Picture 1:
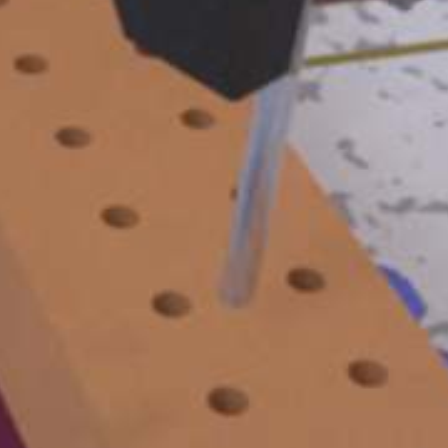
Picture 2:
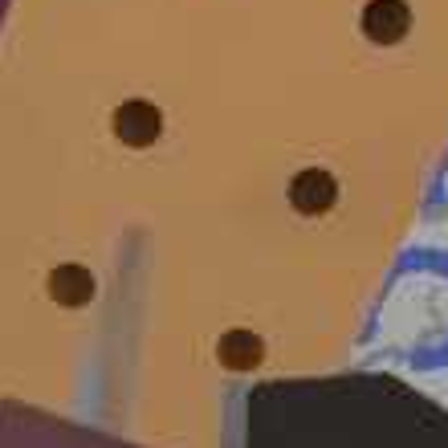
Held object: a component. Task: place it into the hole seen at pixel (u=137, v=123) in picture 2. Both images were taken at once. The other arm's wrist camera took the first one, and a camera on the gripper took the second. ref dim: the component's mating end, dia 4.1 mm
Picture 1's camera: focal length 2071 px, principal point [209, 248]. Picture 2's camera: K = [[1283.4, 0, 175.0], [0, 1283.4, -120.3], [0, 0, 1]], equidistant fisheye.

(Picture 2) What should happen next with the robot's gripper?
Tilt the component's back end 2° toward the viewer, pivoting on its leading end. Move the component 2.9 mm to the left and 8.7 mm toward the viewer. Then guide it straight in.

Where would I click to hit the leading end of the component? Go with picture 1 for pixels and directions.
[236, 296]

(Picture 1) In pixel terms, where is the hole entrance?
[171, 304]

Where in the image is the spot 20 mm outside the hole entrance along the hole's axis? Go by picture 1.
[188, 164]

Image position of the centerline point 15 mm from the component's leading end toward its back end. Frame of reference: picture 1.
[256, 191]

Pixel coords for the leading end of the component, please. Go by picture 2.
[136, 245]

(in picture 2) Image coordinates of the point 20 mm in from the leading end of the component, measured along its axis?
[115, 346]

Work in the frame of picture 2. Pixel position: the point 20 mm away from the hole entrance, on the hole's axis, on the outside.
[115, 186]

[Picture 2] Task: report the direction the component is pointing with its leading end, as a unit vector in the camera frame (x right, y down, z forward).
[0.05, -0.10, 0.99]

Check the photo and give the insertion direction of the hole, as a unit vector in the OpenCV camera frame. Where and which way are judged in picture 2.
[0.05, -0.05, 1.00]

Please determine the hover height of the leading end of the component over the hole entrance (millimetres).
7.1

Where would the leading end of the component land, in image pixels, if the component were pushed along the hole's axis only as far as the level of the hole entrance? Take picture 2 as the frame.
[142, 219]

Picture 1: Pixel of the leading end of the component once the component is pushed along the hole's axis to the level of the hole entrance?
[229, 344]

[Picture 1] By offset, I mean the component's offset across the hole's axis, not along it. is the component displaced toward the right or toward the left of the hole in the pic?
toward the right

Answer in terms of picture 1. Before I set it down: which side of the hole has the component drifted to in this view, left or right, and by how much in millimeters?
Right, 7.2 millimeters
